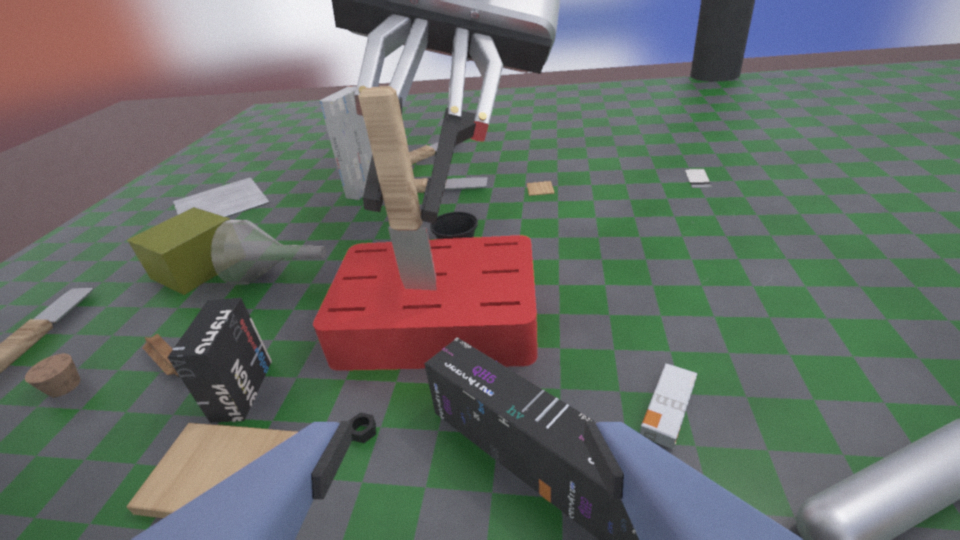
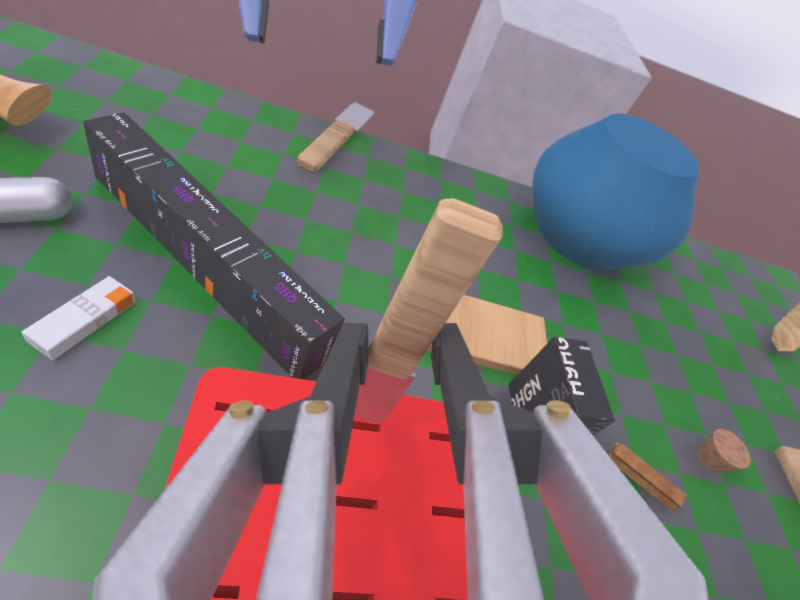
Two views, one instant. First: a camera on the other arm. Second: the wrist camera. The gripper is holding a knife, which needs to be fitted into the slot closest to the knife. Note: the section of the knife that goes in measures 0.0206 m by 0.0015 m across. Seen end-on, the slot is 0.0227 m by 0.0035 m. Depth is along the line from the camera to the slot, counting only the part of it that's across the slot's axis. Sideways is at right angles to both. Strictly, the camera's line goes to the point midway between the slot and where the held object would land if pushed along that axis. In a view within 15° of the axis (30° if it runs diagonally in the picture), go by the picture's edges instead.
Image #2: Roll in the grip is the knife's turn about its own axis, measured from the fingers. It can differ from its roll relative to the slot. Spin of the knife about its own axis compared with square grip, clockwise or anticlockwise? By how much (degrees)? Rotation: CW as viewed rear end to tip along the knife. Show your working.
Across its tip, its midline runs from (335, 409) to (379, 423)
Square in the fingers, that would run from (335, 413) to (380, 419)
So it's rolled about 11° clockwise
Final answer: clockwise, 11°
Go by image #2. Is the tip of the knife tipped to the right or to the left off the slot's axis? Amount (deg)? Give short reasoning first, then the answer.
Tip at (357, 416)
50 mm back along its center line: (396, 349)
If it were straight, that would be at (393, 349)
The difference has a component of 2.6 px to the right
At about 3.11 px/mm, that's 2.6 / 3.11 = 0.8 mm
Its rear end leans asin(0.8 / 50) = 1° that way, so its tip points to the left
Final answer: left, 1°
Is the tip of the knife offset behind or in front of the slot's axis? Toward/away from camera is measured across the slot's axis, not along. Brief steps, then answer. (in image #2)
Image #2: tip at (357, 416), slot at (354, 424)
Image #1: tip at (420, 289), slot at (421, 306)
Let g be the gap along the axis, d the offset away from image #2's camera, and s the offset to the right in image #2
s ≈ -0.3 mm
In image #2 it looks 3.5 mm out along the axis: 0.46 g + 0.89 d = 3.5
In image #1 it looks 9.6 mm out along the axis: 0.78 g - 0.49 d + 0.38 s = 9.6
Solving: g = 11.3 mm, d = -1.9 mm
Final answer: in front
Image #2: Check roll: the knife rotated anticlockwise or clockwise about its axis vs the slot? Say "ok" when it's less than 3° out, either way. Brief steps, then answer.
Across its tip, its midline runs from (335, 409) to (379, 423)
Matched to the slot, that would run from (335, 413) to (380, 419)
So it's rolled about 10° clockwise
Final answer: clockwise
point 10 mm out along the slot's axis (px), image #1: (419, 292)
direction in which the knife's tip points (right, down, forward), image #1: [0.12, 0.81, 0.58]
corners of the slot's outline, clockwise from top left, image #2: (328, 417), (380, 424), (380, 432), (327, 425)
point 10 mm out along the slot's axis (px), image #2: (359, 414)
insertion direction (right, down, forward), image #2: [-0.29, 0.61, 0.73]
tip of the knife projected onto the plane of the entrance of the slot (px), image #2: (351, 428)
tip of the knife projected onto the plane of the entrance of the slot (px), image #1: (423, 304)
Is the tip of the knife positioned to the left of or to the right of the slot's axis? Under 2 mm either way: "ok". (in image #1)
ok
